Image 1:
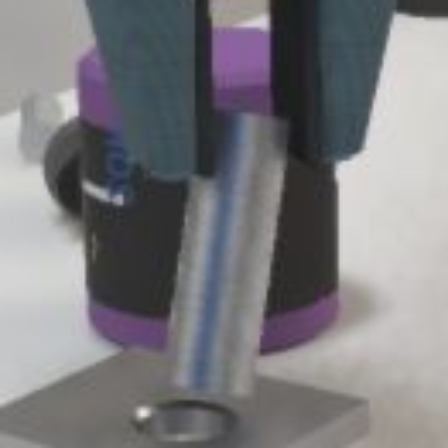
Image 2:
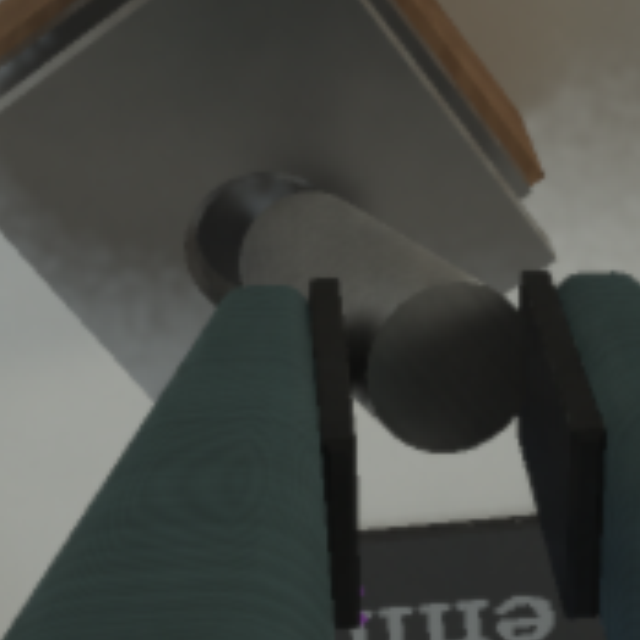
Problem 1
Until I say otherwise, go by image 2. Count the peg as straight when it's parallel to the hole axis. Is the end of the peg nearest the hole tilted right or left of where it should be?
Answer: left
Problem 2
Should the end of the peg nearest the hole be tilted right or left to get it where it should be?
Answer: right
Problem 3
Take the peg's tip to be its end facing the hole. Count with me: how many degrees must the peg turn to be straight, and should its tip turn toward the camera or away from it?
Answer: 11.1 degrees, toward the camera.
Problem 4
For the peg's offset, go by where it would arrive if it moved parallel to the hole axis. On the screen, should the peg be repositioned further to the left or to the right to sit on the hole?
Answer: It should be repositioned further to the left.
